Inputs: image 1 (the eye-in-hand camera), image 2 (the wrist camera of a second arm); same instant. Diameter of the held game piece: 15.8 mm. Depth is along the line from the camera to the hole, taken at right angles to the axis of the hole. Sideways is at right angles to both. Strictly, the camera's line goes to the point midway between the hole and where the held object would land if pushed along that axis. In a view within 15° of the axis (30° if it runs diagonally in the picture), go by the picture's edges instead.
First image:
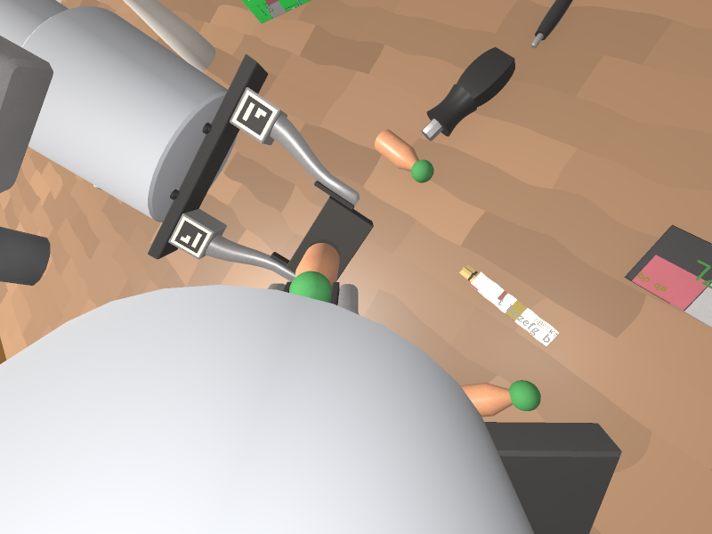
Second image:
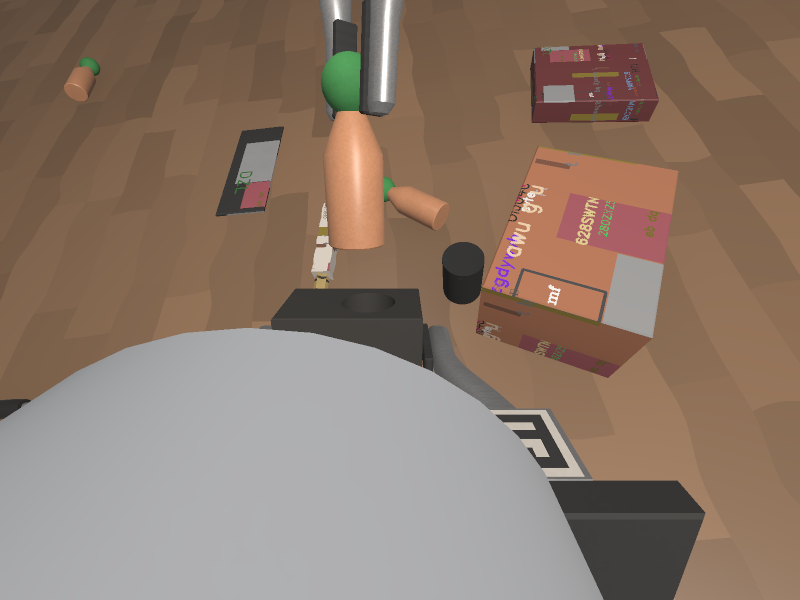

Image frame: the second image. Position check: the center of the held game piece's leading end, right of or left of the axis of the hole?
Left
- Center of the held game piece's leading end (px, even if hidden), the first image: [322, 260]
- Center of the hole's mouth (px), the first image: [323, 255]
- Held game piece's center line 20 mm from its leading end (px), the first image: [317, 273]
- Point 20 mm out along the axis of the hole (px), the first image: [319, 266]
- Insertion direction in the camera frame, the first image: [0.00, -0.29, 0.96]
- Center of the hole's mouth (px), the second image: [368, 302]
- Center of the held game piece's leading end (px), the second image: [357, 244]
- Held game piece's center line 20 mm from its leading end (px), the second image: [353, 170]
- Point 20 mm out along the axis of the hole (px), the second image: [366, 236]
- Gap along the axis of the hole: 18 mm
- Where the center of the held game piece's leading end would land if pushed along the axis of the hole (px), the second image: [359, 302]
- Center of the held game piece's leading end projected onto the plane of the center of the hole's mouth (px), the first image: [325, 250]
